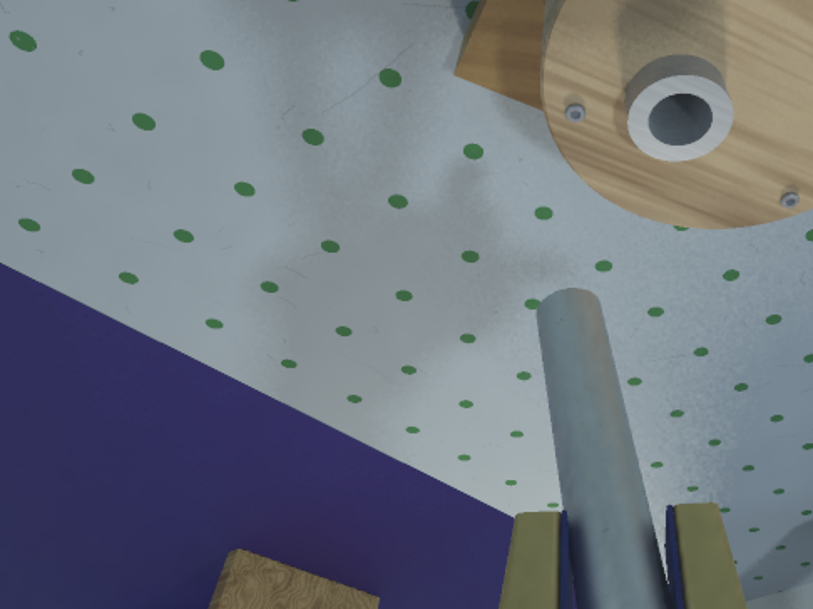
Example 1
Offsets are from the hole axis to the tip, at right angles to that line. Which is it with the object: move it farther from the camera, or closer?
Move it closer to the camera, 16.8 mm.
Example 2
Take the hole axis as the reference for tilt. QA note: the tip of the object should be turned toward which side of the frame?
Right
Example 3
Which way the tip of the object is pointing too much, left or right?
It points too much to the left.
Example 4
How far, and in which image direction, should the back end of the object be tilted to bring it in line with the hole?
9° to the left
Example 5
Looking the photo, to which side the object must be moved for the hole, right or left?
Right
